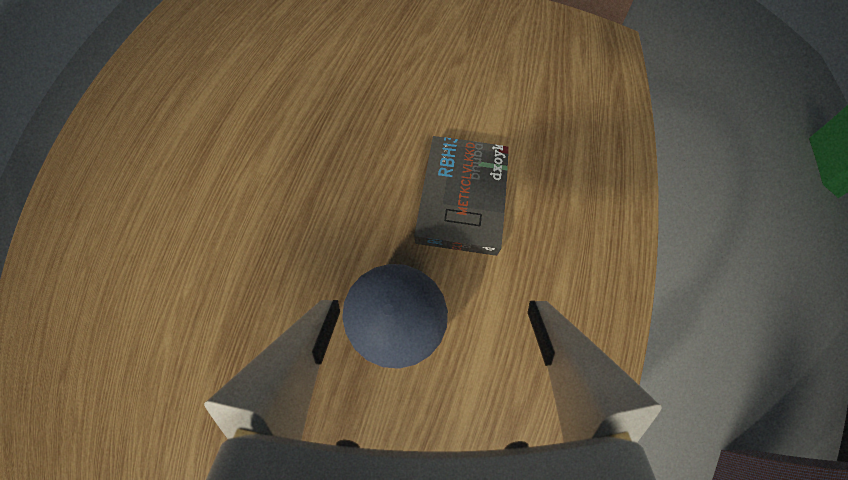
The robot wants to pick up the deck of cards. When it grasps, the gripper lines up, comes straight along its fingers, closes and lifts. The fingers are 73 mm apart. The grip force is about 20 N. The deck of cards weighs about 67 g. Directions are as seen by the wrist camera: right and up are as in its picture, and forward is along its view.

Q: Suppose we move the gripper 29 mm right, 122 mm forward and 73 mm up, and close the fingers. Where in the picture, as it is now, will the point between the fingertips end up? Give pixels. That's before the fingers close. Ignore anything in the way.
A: [468, 176]

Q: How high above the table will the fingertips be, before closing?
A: 13 mm

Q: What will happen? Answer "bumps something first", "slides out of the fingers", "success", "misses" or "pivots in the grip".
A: success

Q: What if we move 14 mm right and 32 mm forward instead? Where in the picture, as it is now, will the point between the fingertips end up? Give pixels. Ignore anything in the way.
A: [461, 294]

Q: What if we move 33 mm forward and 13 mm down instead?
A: [431, 320]

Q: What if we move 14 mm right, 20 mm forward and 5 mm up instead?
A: [463, 286]

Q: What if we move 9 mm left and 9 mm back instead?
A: [409, 312]

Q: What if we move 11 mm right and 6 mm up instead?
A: [462, 293]

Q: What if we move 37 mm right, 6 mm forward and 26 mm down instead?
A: [520, 363]

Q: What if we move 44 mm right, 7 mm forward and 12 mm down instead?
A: [537, 328]

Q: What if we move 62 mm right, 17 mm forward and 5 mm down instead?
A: [568, 307]
